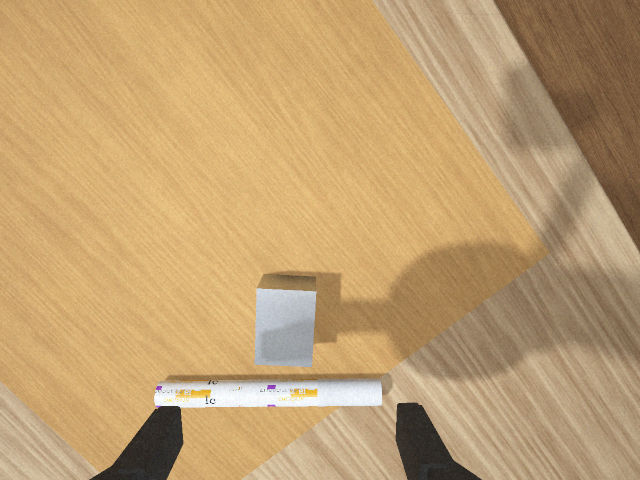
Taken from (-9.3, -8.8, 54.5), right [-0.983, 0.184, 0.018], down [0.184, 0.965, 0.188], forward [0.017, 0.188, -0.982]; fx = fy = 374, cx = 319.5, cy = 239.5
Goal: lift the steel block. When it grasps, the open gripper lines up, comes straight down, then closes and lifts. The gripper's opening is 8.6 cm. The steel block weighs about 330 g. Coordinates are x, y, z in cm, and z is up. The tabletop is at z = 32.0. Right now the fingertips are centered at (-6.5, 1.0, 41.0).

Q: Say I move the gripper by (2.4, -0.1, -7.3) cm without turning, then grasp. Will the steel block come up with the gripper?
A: Yes

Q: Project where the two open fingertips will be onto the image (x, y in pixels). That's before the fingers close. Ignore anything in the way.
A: (185, 348) and (330, 346)

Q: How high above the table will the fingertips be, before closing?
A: 1.7 cm

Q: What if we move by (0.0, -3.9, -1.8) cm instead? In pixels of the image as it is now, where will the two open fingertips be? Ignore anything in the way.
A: (174, 318) and (373, 316)

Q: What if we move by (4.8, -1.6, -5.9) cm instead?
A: (126, 343) and (282, 341)

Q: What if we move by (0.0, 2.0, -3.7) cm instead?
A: (217, 409) and (385, 407)

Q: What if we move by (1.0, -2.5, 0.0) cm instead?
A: (141, 373) and (362, 370)
